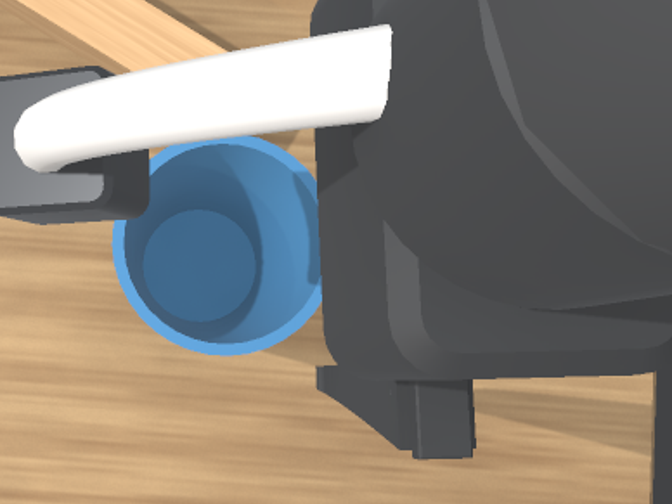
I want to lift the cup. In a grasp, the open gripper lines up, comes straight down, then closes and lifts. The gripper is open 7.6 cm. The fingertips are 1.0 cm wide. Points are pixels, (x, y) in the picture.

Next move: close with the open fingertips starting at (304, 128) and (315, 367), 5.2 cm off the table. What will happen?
It slips out as the fingers close.
